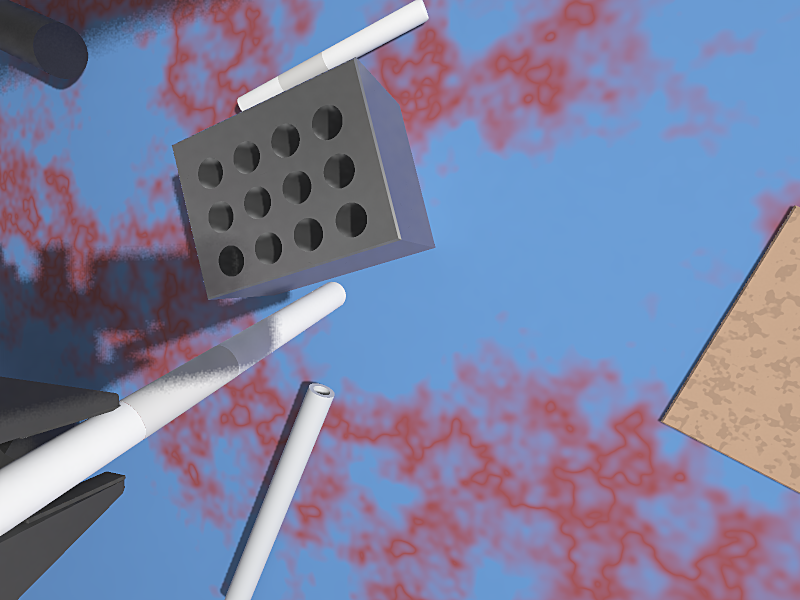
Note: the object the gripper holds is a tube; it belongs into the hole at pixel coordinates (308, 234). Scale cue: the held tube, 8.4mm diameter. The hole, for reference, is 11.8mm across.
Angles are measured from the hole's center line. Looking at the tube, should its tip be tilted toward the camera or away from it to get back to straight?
away
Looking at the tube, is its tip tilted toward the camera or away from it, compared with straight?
toward
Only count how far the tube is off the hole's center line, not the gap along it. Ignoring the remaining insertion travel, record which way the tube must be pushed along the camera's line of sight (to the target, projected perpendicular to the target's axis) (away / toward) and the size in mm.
Away, 17.7 mm
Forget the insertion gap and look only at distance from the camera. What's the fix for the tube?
Move it away from the camera.
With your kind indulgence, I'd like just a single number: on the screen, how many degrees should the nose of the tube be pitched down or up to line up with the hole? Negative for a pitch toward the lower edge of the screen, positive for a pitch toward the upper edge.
-18°
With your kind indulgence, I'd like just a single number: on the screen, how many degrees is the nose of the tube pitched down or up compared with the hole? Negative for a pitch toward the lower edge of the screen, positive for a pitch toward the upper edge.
+18°
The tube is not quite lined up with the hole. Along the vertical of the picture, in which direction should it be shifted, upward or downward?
Upward
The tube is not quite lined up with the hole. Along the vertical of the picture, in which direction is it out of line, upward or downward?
Downward
